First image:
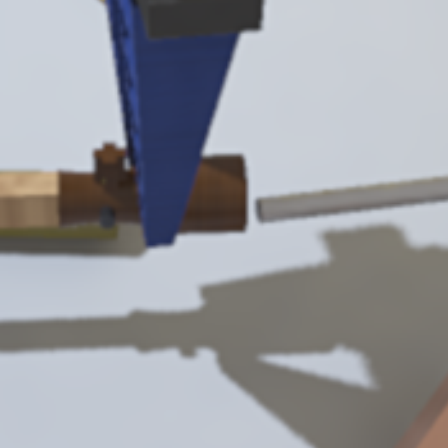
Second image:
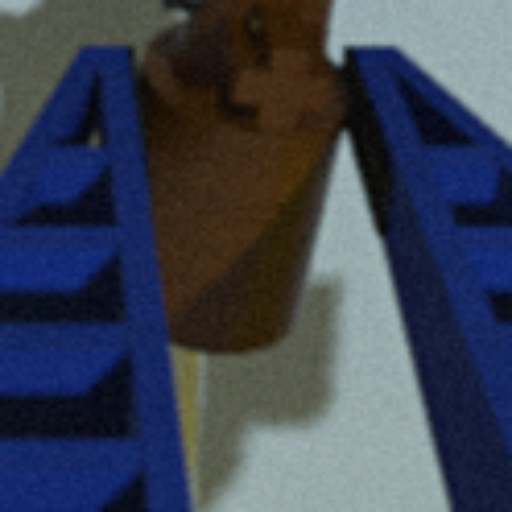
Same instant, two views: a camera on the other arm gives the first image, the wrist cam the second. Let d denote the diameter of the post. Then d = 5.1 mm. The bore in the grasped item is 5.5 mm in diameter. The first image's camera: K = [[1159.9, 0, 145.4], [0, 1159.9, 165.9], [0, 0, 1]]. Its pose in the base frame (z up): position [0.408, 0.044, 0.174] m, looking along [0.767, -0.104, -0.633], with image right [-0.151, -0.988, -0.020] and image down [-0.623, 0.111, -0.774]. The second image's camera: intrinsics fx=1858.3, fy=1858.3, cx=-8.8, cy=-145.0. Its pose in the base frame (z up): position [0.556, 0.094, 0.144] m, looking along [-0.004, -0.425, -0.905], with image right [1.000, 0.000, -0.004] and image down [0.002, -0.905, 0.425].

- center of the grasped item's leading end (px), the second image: (201, 290)
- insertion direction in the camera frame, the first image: [0.99, -0.11, 0.10]
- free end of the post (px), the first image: (257, 210)
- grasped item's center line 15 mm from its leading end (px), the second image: (235, 128)
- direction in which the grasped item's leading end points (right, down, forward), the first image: [1.00, -0.03, 0.02]
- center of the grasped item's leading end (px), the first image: (244, 193)
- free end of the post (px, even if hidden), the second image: (178, 284)
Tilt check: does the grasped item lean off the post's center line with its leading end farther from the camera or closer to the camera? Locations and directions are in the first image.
closer
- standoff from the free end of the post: 2.3 mm
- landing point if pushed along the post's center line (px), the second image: (199, 315)
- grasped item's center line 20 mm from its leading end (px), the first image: (139, 196)
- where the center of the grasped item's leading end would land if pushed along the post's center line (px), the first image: (256, 191)
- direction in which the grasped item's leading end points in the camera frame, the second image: [-0.12, 0.90, 0.43]
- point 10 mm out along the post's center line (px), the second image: (184, 179)
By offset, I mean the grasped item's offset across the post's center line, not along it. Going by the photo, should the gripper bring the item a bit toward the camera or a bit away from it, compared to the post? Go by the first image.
A bit away from the camera, 1.5 mm.
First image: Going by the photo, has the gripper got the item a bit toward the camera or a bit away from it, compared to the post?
A bit toward the camera, 1.5 mm.
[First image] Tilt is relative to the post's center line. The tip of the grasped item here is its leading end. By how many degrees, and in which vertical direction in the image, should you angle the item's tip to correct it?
4.9° up
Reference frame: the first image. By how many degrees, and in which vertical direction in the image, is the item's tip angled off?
4.9° down
